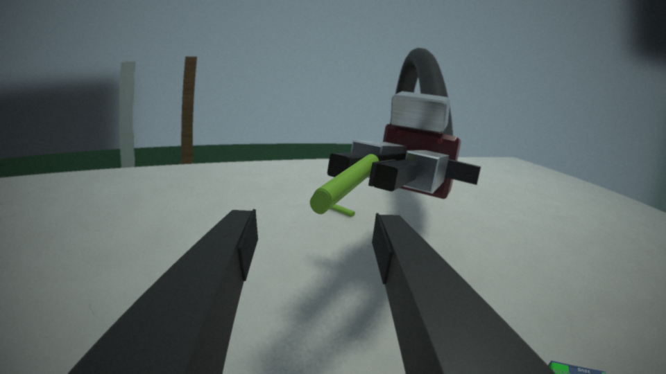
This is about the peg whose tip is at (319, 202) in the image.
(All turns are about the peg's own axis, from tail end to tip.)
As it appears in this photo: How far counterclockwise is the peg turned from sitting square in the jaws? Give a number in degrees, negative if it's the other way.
-28
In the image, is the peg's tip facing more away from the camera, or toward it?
Toward
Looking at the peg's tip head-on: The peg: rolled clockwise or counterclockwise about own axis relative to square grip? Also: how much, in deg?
Clockwise, 28 degrees
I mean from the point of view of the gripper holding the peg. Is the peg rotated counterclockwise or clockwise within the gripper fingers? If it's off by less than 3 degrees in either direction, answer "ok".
Counterclockwise
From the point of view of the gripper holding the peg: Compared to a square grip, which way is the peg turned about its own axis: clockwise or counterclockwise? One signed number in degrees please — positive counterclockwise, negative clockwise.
28
